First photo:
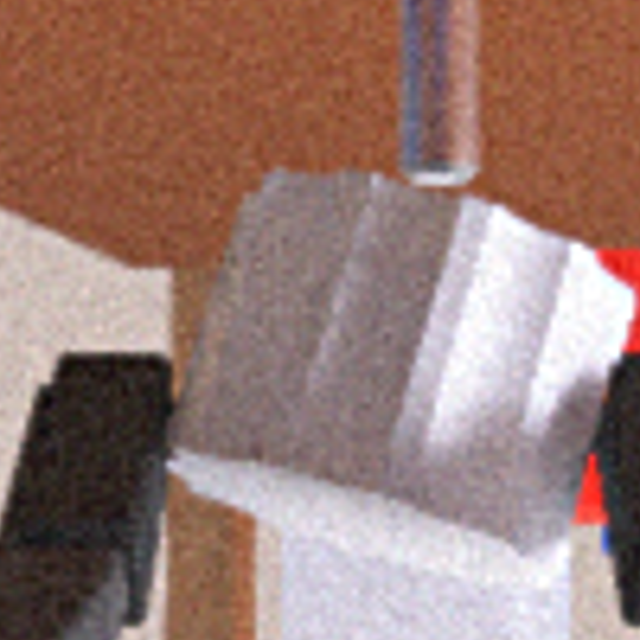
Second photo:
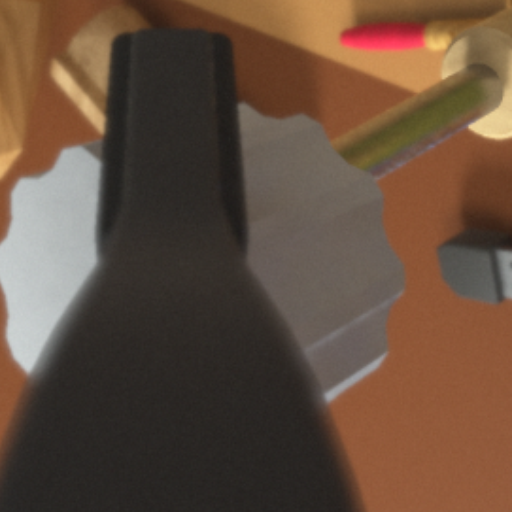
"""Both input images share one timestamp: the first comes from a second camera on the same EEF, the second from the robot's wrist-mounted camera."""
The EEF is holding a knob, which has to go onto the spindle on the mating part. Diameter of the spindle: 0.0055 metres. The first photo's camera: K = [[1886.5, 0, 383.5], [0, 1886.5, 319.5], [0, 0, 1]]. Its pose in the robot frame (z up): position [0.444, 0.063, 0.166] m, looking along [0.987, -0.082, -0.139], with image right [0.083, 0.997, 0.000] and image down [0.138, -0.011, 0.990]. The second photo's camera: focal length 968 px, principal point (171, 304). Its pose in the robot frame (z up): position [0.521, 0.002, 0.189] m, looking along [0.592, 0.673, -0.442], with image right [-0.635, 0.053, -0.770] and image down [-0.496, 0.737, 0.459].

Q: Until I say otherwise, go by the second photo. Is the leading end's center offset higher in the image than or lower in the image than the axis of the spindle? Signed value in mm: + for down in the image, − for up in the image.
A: 3.6
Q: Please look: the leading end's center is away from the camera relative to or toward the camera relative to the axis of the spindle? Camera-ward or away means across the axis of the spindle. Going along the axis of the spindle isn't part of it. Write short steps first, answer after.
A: The second photo: leading end at (265, 258), spindle at (278, 204)
The first photo: leading end at (437, 254), spindle at (438, 178)
Let g be the gap along the axis, d the offset away from the second photo's camera, and s the offset downward in the second photo
s ≈ 3.6 mm
In the second photo it looks 3.3 mm out along the axis: 0.82 g + 0.57 d - 0.01 s = 3.3
In the first photo it looks -0.1 mm across the axis (right is positive): 0.78 d + 0.63 s = -0.1
Solving: g = 6.2 mm, d = -3.0 mm
=> toward
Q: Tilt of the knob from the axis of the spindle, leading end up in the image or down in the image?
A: down
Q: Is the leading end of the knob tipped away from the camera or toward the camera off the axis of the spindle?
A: away
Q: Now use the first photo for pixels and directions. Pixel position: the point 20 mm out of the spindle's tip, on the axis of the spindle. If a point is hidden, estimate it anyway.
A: (440, 466)
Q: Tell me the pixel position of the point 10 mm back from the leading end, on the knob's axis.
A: (395, 394)
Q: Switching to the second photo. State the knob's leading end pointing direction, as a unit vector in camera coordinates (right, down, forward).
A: [0.66, -0.30, 0.69]
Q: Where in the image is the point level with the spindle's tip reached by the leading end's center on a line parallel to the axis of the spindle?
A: (315, 228)
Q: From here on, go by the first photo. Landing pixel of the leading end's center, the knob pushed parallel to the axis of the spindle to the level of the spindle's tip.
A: (437, 163)
